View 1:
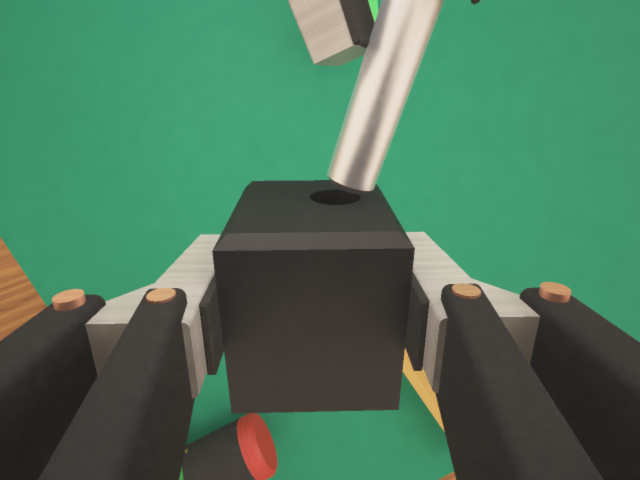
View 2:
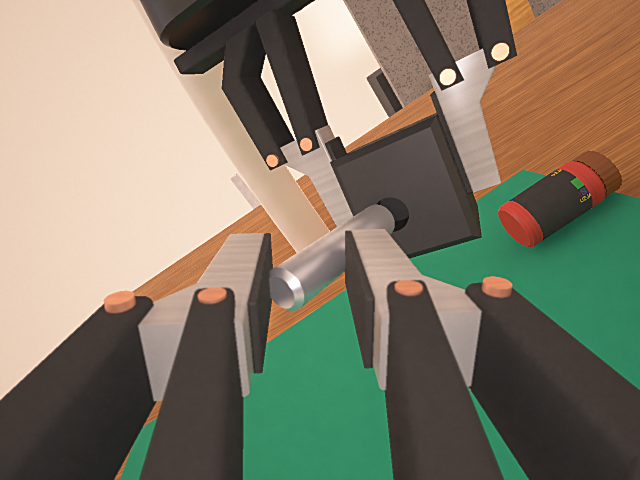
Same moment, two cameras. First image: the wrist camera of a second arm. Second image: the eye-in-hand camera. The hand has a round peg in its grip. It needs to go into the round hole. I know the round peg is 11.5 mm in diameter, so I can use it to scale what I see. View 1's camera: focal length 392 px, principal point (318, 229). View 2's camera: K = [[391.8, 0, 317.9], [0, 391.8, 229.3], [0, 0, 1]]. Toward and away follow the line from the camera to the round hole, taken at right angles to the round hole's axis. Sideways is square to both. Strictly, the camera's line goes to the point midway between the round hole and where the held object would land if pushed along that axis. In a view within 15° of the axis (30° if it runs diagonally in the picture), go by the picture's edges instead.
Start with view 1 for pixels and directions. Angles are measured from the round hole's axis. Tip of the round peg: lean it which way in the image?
Right

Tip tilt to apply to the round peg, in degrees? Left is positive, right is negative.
-16.9°

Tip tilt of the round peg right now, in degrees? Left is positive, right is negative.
+16.9°

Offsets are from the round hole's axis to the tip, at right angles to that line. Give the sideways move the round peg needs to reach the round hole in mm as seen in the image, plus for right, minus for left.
-3.0 mm

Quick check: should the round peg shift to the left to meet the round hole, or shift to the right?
It should shift to the left.
